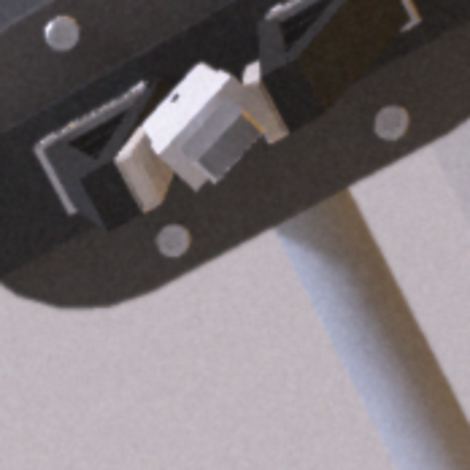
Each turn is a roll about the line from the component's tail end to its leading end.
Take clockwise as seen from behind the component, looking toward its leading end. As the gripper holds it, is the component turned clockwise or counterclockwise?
clockwise
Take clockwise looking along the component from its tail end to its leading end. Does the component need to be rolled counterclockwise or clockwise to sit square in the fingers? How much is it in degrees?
18.3° counterclockwise
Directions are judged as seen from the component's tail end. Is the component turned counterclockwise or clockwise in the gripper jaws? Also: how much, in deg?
18.3° clockwise
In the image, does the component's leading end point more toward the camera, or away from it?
toward
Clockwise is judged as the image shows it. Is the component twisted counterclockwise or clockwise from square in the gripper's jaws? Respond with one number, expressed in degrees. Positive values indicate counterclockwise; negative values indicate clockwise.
18.3
